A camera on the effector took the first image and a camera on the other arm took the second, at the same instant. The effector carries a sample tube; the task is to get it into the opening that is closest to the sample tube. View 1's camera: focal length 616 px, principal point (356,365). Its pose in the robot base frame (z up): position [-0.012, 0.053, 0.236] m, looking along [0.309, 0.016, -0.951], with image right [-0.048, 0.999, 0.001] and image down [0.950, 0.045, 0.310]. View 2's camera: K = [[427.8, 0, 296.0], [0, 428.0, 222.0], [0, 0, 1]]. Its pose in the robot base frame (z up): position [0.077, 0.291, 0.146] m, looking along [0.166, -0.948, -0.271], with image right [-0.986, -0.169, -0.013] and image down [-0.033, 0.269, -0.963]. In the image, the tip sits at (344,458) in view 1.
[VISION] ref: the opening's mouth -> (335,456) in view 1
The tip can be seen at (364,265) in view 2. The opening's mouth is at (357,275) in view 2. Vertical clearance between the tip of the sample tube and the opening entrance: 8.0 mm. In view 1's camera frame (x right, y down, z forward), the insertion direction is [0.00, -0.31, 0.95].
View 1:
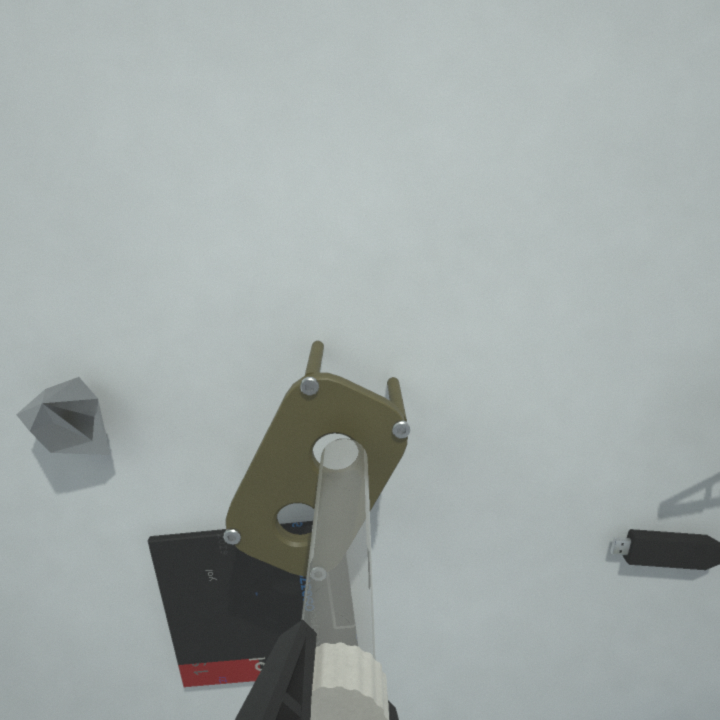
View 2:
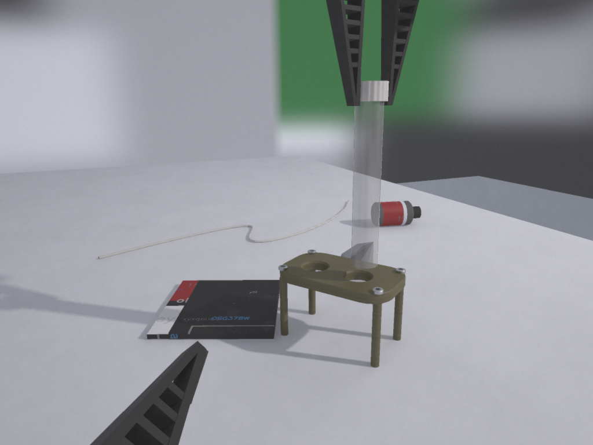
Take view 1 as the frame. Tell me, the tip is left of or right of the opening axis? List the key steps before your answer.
Tip at (344,458), opening at (335,456)
Gap along the axis ≈ 8.0 mm
Pushed straight in, it lands at (344,447)
Its miss has a component of 8.6 px right
Scale that way ≈ 2.93 px/mm
Offset = 8.6 / 2.93 = 2.9 mm
Answer: Right

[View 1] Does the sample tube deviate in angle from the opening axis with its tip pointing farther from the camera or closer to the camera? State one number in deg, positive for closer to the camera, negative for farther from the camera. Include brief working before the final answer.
If it were straight, the sample tube would be seen about 27° from end-on
It's seen about 27° from end-on
Its tail end leans 27 - 27 = 0°
Answer: 0

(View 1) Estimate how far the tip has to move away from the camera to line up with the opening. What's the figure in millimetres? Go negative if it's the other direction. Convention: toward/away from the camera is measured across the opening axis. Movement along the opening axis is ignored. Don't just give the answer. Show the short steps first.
View 1: tip at (344,458), opening at (335,456)
View 2: tip at (364,265), opening at (357,275)
Let g be the gap along the axis, d the offset away from view 1's camera, and s the offset to the right in view 1
s ≈ 2.9 mm
In view 1 it looks 0.3 mm out along the axis: 0.45 g + 0.89 d - 0.01 s = 0.3
In view 2 it looks 6.2 mm out along the axis: 0.92 g + 0.01 d - 0.39 s = 6.2
Solving: g = 8.0 mm, d = -3.7 mm
Answer: 3.7
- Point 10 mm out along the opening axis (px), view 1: (334,470)
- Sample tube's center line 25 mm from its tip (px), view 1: (342,497)
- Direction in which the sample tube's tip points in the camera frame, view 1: [0.00, -0.31, 0.95]
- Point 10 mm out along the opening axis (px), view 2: (358,260)
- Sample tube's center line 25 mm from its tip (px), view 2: (365,224)
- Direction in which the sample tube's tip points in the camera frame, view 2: [0.01, 0.96, 0.27]
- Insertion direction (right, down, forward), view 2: [0.01, 0.96, 0.27]
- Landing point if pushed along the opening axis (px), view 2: (363,278)
